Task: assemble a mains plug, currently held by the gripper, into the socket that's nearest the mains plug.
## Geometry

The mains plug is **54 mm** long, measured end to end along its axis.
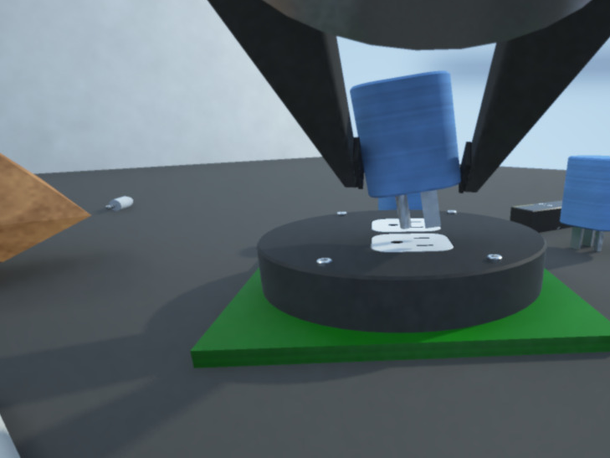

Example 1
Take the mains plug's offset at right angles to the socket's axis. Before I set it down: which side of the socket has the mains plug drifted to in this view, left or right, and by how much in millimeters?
Right, 4 millimeters
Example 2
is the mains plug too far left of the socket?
no
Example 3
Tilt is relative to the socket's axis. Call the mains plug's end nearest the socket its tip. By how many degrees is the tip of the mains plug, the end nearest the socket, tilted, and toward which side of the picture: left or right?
9° to the right
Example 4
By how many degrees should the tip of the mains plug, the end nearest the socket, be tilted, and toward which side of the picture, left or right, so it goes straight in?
9° to the left
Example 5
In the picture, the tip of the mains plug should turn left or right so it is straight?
left
